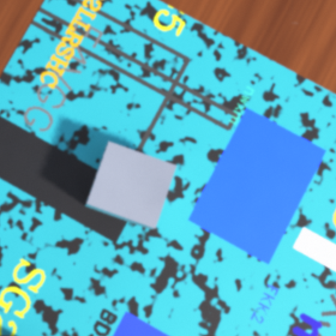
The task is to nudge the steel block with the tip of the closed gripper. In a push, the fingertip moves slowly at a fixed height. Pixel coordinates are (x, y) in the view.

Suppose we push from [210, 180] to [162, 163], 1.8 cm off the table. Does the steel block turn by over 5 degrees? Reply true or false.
true
